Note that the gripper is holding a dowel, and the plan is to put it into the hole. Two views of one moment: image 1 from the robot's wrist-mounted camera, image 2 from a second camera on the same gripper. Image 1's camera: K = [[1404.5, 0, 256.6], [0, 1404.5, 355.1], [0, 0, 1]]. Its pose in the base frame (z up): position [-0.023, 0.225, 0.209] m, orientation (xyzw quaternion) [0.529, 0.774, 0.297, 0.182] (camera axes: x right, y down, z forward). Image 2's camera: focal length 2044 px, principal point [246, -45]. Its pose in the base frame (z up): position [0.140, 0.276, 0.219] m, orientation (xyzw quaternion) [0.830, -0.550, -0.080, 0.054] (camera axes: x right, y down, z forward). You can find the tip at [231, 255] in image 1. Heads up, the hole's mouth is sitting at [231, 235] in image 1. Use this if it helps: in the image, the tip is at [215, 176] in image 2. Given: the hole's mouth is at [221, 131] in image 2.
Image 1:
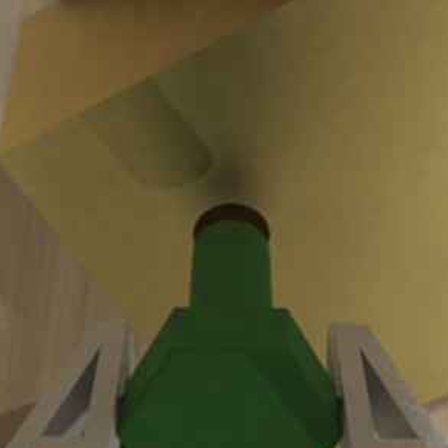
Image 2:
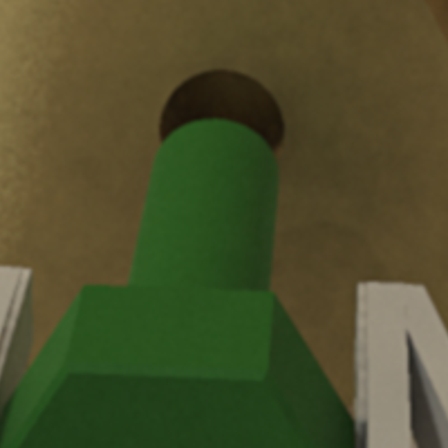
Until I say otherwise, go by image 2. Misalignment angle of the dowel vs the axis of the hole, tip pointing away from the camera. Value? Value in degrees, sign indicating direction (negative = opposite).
-10

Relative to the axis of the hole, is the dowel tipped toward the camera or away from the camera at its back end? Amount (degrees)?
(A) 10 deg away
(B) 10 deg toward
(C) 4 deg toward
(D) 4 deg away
A

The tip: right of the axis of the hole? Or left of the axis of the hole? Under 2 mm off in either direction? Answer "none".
none

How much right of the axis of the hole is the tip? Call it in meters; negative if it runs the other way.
0.0007

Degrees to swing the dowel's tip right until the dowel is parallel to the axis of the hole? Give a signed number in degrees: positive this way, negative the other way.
4

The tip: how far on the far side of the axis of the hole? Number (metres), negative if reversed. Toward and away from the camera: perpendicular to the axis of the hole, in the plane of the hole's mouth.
0.0019

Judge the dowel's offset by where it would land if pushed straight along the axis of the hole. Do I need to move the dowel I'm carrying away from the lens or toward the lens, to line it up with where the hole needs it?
I need to move it toward the lens.
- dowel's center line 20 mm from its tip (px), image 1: [230, 322]
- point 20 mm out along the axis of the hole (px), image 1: [234, 321]
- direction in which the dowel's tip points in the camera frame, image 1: [-0.01, -0.49, 0.87]
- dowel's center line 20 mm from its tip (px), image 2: [197, 297]
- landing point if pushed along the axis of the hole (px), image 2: [223, 152]
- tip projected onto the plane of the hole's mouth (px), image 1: [230, 224]
